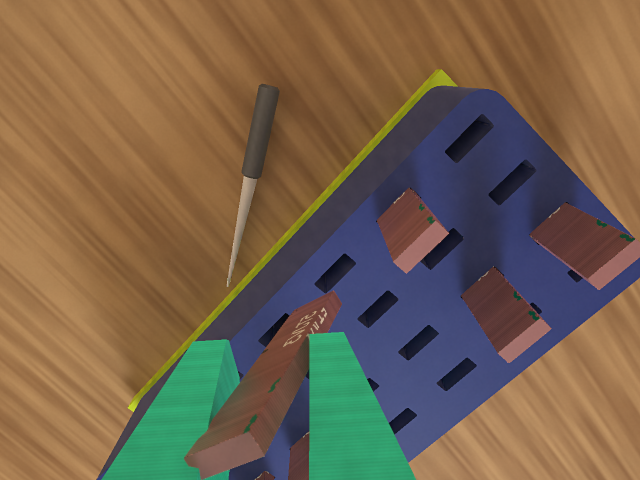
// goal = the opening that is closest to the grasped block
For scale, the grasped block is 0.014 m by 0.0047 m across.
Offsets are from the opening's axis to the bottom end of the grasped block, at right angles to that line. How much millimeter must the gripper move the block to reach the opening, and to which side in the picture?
5.6 mm to the right
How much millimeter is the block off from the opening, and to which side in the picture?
5.6 mm to the left
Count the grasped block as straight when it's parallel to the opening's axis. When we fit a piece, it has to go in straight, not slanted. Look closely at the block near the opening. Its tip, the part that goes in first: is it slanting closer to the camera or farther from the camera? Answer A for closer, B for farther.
B
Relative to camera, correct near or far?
Near
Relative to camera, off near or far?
Far
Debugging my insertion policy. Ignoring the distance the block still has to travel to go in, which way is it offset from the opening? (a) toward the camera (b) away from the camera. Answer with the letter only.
b
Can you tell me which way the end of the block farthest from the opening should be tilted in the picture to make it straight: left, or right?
Right
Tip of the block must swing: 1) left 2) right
1
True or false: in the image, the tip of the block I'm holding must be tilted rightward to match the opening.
False
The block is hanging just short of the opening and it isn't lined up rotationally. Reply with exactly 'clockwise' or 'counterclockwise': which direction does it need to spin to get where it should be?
counterclockwise
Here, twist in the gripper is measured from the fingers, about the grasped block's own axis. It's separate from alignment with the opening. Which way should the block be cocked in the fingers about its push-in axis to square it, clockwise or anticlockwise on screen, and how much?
clockwise, 28°
